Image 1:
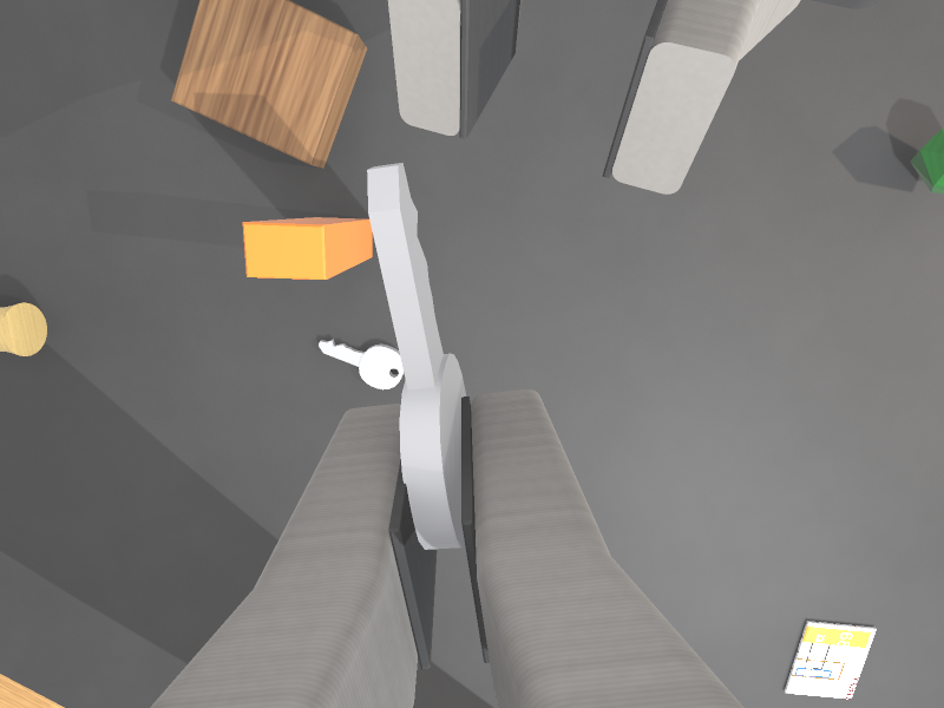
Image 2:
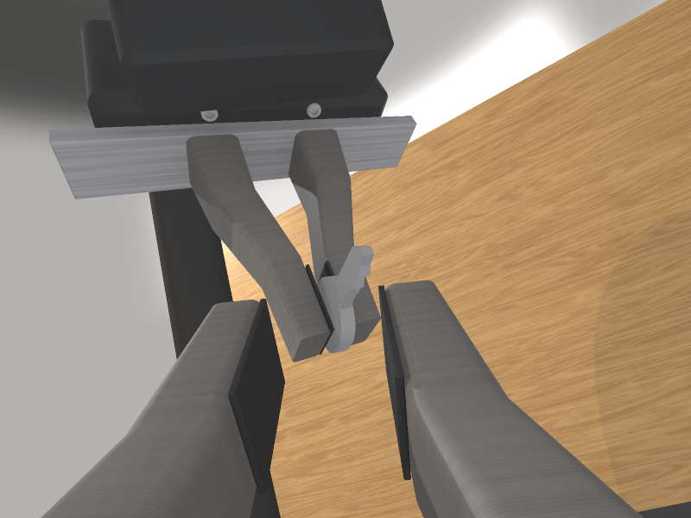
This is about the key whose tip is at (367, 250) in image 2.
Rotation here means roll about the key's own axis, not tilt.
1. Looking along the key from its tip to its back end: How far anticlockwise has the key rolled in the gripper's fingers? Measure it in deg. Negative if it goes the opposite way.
-5
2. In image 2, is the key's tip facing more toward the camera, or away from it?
Toward
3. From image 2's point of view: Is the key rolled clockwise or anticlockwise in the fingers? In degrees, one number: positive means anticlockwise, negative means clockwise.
-5
